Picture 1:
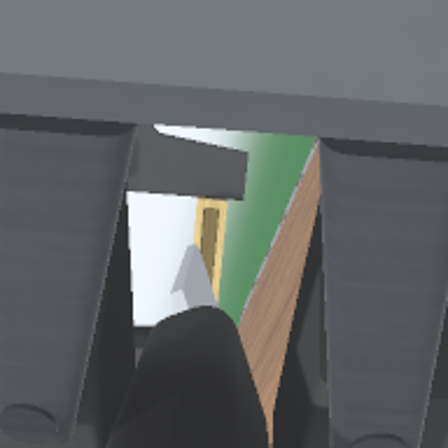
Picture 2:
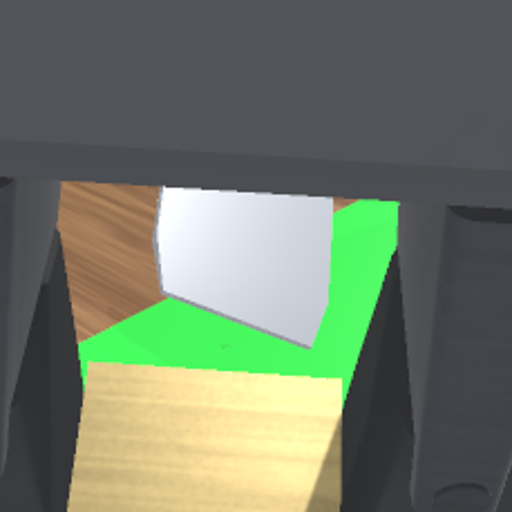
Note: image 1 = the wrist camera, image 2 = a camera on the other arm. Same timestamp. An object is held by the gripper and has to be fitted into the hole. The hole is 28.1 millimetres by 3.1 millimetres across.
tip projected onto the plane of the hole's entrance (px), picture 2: (233,397)
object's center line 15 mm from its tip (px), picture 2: (247,231)
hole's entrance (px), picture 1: (204,281)
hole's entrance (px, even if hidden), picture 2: (213,384)
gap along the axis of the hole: 12 mm
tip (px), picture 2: (238,321)
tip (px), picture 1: (216,307)
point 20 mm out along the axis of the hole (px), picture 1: (202,299)
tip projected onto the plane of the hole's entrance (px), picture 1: (216,296)

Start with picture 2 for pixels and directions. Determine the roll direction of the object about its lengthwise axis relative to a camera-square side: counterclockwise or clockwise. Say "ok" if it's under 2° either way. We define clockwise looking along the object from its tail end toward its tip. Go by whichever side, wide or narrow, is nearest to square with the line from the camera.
counterclockwise

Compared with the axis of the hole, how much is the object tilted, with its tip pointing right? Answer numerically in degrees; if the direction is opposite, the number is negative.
-1

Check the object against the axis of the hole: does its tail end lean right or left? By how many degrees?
right, 1°
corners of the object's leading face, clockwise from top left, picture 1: (195,250), (199,249), (235,360), (231,361)

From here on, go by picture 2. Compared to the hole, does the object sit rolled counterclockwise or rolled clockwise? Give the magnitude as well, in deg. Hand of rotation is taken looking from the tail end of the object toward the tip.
counterclockwise, 24°

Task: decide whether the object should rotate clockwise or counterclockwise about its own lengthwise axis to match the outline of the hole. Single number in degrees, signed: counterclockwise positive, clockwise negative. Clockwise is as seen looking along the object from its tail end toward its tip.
-24
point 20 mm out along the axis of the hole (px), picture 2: (223,255)

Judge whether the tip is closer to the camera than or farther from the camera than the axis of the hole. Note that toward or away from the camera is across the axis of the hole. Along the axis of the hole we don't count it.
farther

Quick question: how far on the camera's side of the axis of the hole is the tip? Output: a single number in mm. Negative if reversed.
-3

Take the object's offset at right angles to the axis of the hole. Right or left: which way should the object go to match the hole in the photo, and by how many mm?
Left, 3 mm

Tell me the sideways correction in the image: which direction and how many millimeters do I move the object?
Left, 3 mm
